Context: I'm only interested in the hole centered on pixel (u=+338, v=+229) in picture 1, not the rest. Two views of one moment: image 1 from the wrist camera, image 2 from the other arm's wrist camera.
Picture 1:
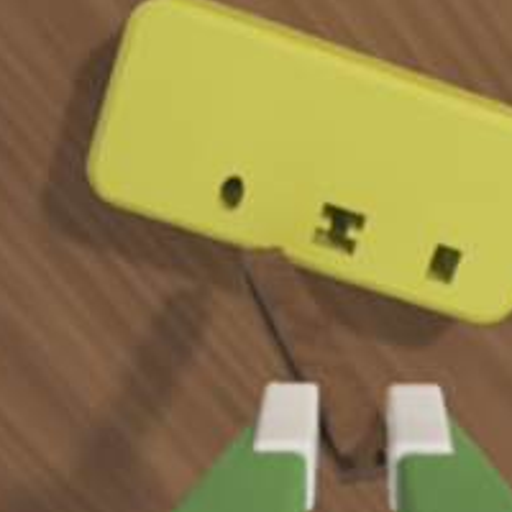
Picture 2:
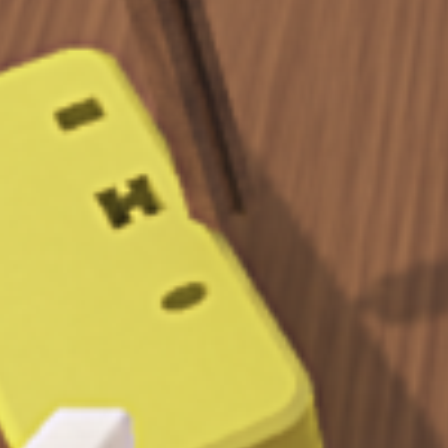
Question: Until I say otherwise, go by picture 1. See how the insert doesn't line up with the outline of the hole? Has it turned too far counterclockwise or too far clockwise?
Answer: counterclockwise
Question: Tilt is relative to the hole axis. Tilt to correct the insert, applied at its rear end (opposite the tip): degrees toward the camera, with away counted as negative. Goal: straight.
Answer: 6.0°
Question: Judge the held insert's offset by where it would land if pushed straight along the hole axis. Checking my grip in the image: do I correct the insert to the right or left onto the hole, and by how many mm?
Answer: Right, 14.4 mm
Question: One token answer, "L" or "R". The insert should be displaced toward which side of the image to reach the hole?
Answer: R
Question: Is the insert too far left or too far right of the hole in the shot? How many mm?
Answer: Left, 14.4 mm
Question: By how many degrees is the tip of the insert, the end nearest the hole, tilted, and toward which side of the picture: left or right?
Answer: 15.5° to the left
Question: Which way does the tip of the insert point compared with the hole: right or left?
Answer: Left
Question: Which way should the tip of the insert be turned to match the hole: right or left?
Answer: Right
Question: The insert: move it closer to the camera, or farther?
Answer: Closer
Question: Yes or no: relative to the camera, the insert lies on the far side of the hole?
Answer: Yes
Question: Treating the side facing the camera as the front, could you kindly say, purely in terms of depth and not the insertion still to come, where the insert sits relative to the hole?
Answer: Behind it
